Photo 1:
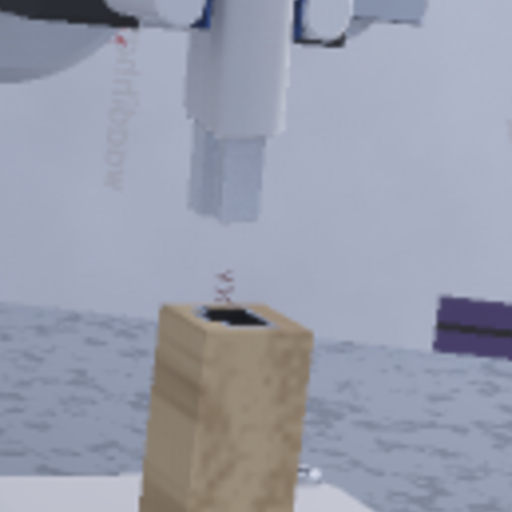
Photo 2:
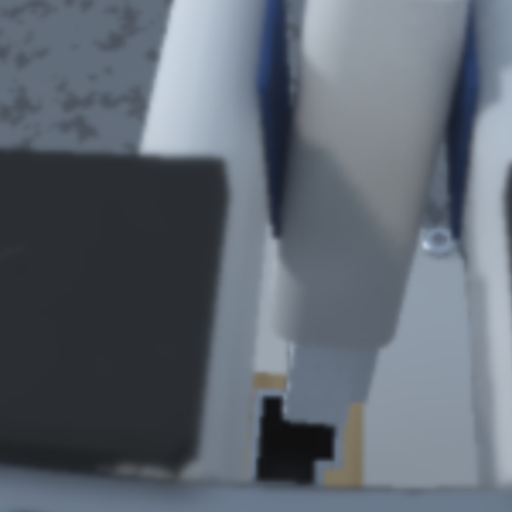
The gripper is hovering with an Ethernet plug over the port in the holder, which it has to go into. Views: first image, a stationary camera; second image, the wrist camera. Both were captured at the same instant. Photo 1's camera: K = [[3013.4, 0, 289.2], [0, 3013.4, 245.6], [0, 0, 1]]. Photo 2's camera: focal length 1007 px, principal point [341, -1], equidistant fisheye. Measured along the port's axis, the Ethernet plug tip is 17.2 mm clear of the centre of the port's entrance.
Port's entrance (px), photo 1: [236, 317]
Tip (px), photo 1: [225, 210]
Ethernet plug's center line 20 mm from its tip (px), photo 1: [235, 91]
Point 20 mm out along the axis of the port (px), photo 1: [250, 194]
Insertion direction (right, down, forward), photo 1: [-0.11, 0.98, 0.18]
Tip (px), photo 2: [316, 382]
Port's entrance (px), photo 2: [287, 439]
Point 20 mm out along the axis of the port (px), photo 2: [284, 358]
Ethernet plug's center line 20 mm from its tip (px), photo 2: [339, 253]
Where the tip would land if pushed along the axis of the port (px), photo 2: [315, 450]
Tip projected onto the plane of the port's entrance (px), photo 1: [213, 315]

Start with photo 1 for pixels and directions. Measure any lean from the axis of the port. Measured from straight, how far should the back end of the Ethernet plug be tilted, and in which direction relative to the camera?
11.0°, away from the camera

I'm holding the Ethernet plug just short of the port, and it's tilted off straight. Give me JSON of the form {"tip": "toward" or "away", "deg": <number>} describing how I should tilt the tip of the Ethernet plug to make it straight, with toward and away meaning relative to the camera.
{"tip": "toward", "deg": 11.0}

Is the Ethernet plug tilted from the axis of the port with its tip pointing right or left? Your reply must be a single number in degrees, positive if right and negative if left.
1.4

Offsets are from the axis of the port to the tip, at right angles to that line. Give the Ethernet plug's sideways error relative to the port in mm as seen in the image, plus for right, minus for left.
-4 mm

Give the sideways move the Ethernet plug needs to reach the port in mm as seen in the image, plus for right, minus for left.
+4 mm

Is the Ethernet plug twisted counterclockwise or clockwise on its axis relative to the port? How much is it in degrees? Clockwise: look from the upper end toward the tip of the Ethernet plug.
0.0 deg

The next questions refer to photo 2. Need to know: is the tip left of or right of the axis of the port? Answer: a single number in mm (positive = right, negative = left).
3

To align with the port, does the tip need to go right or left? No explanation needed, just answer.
Left

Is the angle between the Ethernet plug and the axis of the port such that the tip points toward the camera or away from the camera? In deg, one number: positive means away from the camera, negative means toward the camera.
-9.1

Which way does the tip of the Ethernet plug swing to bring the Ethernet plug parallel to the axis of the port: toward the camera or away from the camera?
Away
